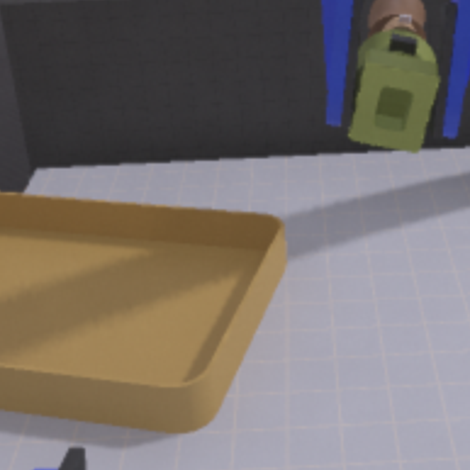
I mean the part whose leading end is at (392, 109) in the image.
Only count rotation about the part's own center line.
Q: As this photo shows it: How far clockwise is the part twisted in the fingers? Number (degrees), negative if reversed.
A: 7

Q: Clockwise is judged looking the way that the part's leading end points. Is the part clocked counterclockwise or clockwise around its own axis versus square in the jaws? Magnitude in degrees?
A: counterclockwise, 7°

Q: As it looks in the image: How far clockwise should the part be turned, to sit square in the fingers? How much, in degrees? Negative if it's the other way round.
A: -7
